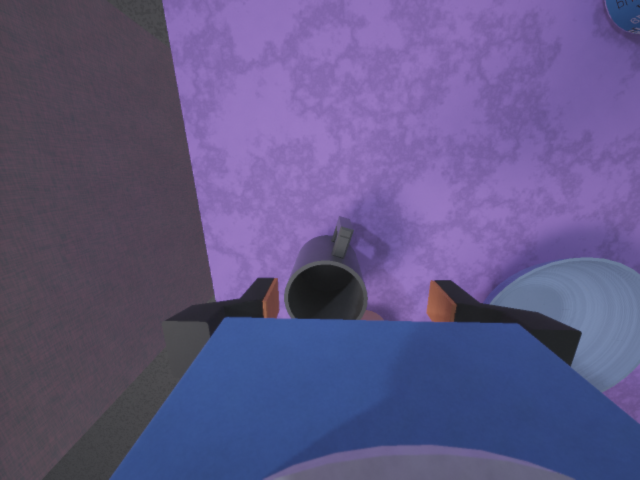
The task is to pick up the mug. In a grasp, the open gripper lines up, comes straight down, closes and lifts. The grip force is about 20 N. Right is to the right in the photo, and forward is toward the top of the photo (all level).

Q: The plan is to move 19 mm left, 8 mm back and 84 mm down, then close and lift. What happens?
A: It slips out as the fingers close.

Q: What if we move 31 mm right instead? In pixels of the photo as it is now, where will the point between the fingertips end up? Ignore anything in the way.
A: (408, 296)

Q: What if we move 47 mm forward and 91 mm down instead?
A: (345, 193)

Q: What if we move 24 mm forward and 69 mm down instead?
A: (346, 225)

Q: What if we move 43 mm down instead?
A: (347, 266)

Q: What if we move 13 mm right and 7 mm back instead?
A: (374, 306)

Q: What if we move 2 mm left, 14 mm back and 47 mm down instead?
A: (344, 280)

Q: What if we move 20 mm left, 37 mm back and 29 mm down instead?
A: (318, 321)

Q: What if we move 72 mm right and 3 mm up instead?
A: (490, 301)
